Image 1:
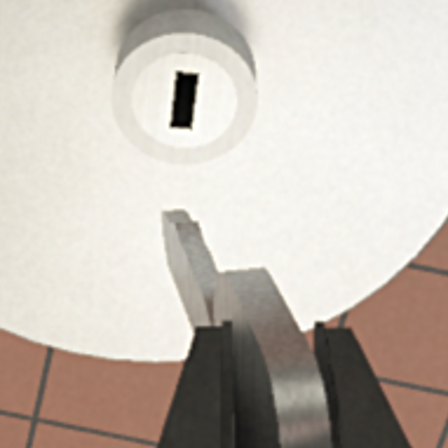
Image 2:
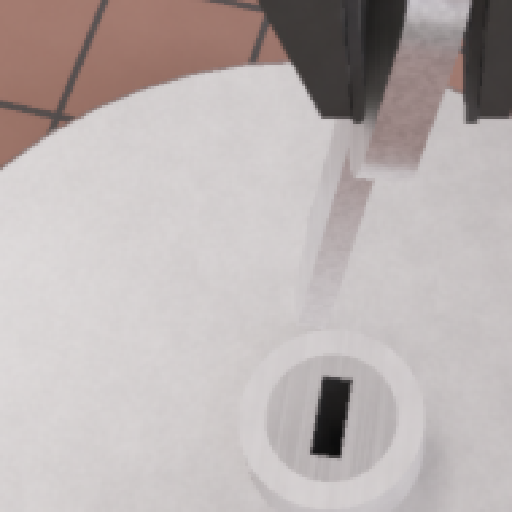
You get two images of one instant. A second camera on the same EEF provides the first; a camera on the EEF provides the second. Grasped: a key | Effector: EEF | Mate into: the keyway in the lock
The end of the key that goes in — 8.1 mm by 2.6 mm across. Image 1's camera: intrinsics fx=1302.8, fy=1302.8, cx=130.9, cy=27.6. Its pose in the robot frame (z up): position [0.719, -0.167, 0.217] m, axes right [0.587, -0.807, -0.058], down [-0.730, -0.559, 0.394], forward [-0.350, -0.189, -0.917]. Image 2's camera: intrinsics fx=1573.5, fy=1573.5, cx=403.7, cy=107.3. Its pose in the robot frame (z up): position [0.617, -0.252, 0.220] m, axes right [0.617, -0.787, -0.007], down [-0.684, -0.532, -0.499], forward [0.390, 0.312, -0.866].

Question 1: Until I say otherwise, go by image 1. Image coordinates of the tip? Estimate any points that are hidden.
[172, 219]
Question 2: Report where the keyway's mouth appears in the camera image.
[184, 100]
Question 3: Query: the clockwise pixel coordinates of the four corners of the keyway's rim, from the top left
[175, 69], [200, 72], [193, 130], [168, 128]
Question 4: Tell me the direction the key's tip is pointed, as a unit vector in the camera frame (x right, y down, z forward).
[-0.14, -0.26, 0.96]
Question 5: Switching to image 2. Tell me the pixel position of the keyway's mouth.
[331, 416]
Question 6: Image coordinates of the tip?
[307, 304]
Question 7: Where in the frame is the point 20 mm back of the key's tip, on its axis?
[345, 177]
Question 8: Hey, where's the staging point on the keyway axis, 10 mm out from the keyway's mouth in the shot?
[326, 384]
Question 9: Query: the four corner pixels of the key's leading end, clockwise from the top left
[293, 291], [322, 293], [322, 317], [292, 314]
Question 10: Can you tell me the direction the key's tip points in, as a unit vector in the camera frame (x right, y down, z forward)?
[-0.19, 0.60, 0.78]
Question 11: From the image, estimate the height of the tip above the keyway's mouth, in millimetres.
30.3 mm
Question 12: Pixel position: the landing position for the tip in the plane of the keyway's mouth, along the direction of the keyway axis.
[324, 416]
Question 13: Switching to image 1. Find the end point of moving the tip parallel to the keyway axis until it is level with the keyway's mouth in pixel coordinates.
[179, 100]
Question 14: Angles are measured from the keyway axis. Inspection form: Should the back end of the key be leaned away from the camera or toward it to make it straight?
The back end should be leaned 8° away from the camera.
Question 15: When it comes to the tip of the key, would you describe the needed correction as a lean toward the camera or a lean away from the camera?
Toward
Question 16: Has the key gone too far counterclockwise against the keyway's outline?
Yes
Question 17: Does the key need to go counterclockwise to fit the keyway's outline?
No
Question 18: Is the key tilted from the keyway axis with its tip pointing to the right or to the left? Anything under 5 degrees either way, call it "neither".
Left
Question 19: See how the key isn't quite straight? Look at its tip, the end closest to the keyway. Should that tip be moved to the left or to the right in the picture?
Right
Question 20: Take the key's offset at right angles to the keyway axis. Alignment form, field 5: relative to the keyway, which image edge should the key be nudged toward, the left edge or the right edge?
Right edge
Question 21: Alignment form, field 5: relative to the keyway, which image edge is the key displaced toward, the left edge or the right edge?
Left edge
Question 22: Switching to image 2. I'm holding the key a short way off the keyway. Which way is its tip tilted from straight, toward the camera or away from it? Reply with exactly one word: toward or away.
toward
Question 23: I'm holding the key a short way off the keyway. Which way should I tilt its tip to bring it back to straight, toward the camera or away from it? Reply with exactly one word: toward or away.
away
